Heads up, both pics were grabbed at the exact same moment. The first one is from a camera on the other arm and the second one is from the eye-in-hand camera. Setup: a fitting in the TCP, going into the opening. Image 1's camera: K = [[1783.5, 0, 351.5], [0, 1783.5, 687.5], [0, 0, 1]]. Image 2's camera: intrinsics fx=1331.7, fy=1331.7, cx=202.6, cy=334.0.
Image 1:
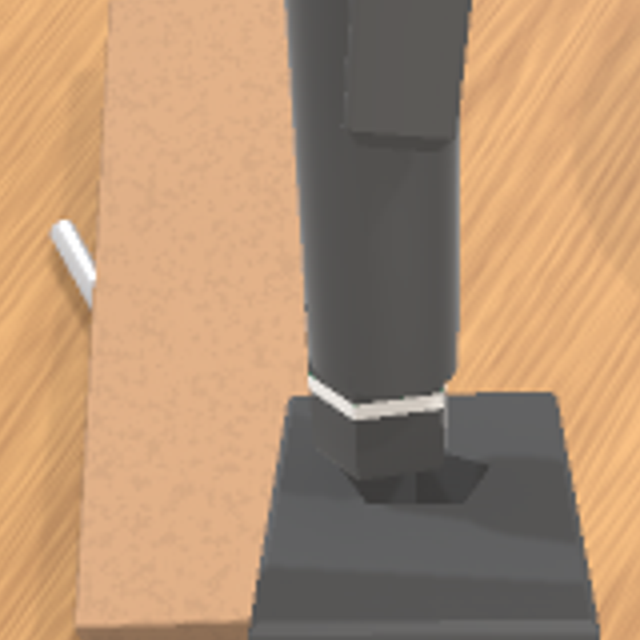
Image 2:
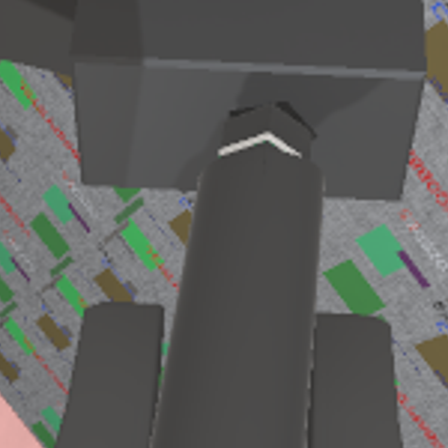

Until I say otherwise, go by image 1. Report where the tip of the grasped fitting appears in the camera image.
(386, 449)
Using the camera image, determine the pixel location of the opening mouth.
(415, 476)
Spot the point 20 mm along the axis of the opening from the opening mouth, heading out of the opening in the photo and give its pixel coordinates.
(412, 111)
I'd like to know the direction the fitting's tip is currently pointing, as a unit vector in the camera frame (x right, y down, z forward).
[0.04, 0.83, 0.56]
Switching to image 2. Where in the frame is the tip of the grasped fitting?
(267, 134)
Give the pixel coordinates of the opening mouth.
(268, 133)
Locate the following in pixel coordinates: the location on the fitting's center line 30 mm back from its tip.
(230, 420)
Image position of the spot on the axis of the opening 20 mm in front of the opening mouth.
(260, 312)
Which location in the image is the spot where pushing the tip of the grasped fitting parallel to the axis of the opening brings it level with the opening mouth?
(267, 121)
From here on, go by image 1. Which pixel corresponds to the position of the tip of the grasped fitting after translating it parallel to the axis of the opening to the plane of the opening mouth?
(386, 477)
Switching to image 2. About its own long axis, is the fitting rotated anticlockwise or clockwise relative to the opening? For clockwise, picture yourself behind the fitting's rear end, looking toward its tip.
Anticlockwise
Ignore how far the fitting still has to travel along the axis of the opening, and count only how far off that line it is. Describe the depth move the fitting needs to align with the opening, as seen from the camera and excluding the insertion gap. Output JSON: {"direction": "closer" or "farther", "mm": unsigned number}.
{"direction": "farther", "mm": 2}
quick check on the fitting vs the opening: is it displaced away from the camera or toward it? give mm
toward the camera, 2 mm
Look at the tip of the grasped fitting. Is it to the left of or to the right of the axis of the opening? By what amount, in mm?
0 mm
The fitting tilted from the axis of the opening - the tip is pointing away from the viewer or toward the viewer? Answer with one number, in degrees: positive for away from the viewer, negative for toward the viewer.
+1
